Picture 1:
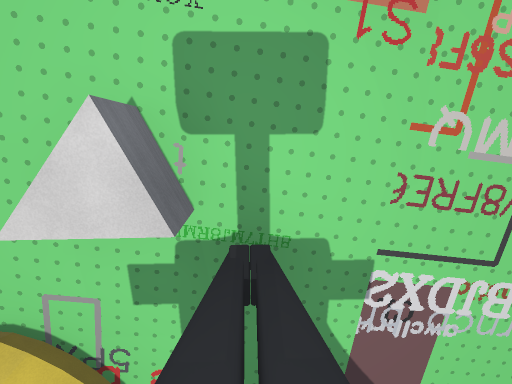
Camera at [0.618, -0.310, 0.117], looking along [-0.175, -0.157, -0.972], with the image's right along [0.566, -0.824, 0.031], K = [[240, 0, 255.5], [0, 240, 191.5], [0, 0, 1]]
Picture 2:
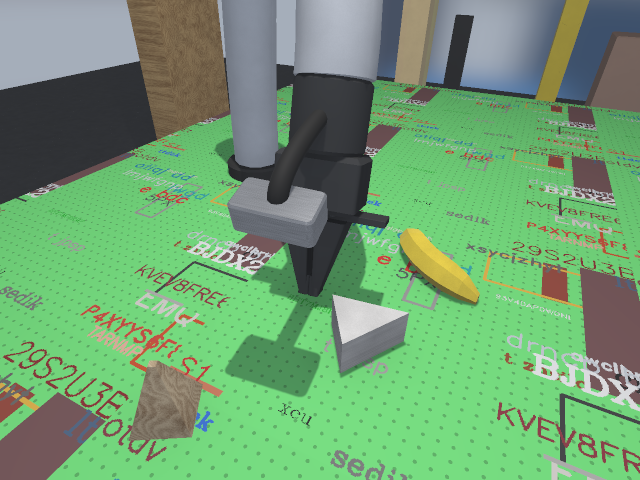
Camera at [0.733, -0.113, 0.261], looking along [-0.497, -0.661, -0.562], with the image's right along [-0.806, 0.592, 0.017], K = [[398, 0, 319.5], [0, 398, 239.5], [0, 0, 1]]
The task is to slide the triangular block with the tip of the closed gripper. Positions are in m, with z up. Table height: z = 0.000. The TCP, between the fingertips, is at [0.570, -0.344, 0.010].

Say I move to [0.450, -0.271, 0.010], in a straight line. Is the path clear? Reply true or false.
false

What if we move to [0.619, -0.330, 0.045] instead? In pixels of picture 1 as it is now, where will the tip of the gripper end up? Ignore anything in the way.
[305, 171]

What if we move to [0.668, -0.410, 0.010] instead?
[488, 168]
